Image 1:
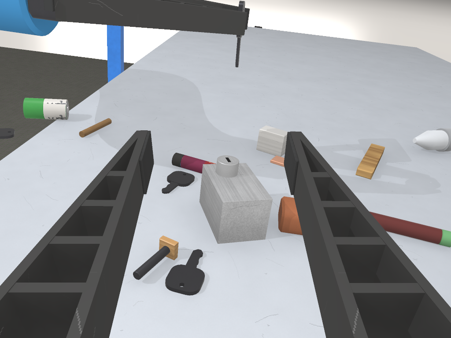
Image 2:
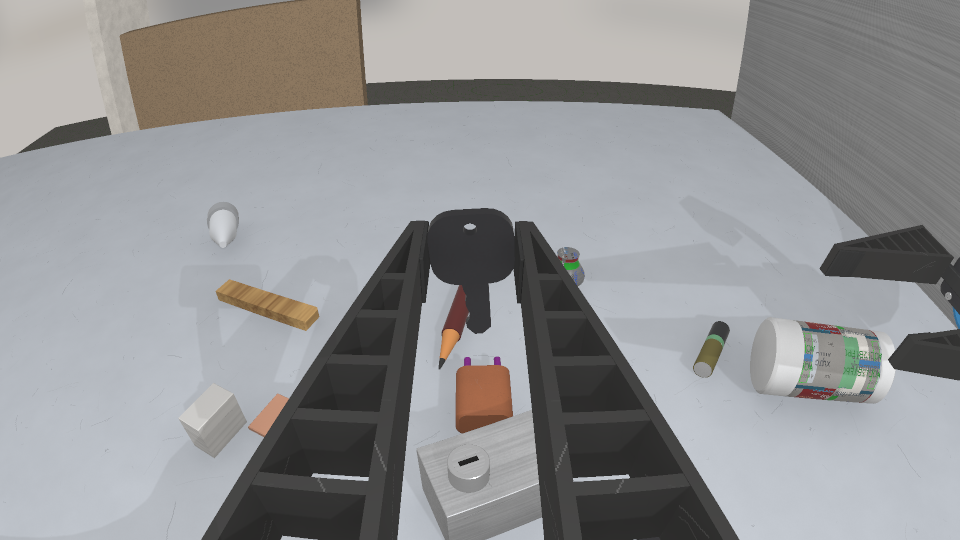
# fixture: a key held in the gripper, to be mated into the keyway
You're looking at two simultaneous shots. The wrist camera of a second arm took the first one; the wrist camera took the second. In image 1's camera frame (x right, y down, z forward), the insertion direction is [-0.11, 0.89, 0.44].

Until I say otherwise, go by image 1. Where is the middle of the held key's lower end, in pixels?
(236, 67)
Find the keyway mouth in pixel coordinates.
(228, 159)
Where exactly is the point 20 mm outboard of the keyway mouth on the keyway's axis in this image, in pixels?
(230, 138)
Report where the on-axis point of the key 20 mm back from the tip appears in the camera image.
(239, 39)
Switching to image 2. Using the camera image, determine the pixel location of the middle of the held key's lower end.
(478, 331)
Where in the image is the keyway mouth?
(468, 461)
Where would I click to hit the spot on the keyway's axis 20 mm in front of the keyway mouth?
(467, 434)
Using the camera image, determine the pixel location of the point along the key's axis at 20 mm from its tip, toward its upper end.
(474, 285)
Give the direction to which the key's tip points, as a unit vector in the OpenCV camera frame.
[0.06, 0.79, 0.61]
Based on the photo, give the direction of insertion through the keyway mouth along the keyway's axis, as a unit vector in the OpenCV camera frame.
[0.00, 0.82, 0.58]
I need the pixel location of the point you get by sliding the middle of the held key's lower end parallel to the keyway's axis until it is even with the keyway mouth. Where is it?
(478, 464)
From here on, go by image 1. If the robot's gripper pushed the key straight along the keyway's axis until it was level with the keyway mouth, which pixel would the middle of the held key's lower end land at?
(225, 161)
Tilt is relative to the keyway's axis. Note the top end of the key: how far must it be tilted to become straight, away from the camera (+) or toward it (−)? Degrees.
-4°
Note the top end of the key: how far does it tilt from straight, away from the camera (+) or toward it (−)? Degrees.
4°
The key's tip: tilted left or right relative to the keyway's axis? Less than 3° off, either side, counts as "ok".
ok
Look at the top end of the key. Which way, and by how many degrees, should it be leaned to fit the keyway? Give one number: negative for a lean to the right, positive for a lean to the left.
-2°
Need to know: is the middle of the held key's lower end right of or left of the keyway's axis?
left
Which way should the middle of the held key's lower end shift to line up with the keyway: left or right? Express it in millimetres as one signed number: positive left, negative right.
-2.2
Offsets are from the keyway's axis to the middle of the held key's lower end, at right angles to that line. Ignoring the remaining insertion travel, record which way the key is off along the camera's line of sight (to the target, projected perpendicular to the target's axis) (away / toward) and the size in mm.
Toward, 4.4 mm
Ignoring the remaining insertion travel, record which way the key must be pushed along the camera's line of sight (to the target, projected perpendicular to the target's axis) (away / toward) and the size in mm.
Away, 4.4 mm
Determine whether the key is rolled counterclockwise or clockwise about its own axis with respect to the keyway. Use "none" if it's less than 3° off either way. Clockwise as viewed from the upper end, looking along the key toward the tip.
clockwise
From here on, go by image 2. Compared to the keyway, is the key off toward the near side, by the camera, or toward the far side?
Toward the near side, 2.0 mm.
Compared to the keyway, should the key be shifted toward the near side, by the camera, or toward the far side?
Toward the far side, 2.0 mm.
